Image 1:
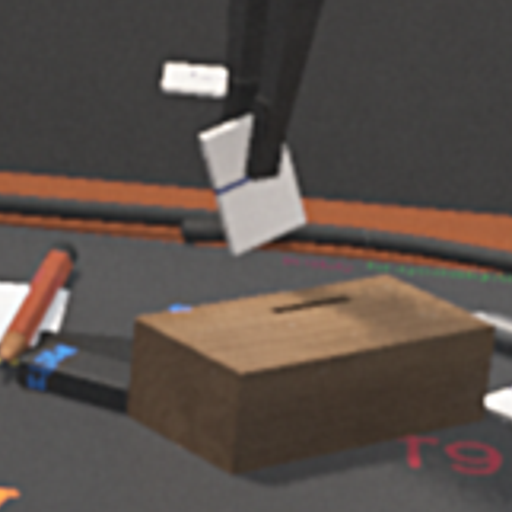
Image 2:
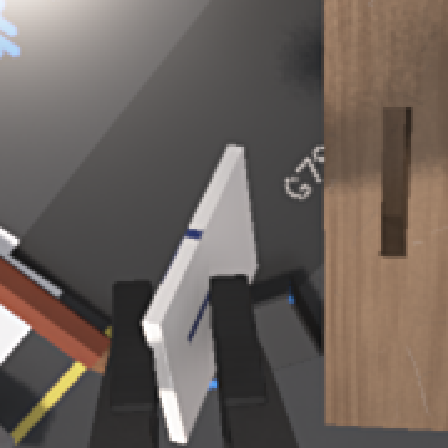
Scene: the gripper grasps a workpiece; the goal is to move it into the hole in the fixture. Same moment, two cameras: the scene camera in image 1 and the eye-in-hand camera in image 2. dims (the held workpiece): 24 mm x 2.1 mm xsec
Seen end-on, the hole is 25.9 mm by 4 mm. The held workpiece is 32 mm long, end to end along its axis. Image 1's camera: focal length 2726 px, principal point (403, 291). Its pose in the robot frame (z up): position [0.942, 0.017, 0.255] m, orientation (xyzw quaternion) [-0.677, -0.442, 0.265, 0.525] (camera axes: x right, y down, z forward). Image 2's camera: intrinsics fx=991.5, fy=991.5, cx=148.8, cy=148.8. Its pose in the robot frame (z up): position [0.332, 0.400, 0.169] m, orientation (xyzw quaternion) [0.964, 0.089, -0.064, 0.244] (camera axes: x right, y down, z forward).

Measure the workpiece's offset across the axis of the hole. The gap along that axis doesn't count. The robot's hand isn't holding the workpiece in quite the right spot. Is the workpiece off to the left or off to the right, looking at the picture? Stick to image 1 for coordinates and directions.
It's off to the left.
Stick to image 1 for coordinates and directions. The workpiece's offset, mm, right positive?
-12.6 mm
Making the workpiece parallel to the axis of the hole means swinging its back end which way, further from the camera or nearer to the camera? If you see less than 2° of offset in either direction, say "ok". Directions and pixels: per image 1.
ok
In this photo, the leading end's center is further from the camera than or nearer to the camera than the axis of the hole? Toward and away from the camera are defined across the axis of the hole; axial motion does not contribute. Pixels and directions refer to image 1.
further
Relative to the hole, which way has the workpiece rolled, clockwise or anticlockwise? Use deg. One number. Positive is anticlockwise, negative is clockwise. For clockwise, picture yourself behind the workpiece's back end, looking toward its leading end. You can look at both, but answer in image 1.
0.0
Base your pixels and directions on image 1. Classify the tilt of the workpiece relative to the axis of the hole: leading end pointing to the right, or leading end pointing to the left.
right
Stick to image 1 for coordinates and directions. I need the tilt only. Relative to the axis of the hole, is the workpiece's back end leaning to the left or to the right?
left
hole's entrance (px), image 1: (311, 304)
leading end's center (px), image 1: (268, 238)
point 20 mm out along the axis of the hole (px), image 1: (318, 229)
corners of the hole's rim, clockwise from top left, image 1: (266, 309), (344, 295), (354, 300), (276, 313)
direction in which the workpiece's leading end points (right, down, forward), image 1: [0.24, 0.93, 0.28]
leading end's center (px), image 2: (244, 207)
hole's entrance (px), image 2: (395, 184)
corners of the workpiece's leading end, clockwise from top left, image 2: (228, 144), (243, 146), (257, 265), (244, 263)
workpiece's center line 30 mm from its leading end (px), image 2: (170, 374)
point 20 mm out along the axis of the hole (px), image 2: (403, 258)
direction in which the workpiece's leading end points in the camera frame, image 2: [0.37, -0.65, 0.67]
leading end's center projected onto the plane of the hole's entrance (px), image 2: (249, 171)
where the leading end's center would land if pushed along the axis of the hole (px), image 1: (265, 278)
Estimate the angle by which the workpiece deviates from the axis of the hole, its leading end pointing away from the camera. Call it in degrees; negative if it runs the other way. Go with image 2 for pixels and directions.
-14.8
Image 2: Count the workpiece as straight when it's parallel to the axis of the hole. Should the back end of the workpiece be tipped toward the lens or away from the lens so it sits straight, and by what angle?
Toward the lens, 14.8°
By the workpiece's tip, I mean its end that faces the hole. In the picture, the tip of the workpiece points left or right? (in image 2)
right
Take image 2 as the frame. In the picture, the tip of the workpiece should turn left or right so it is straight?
left
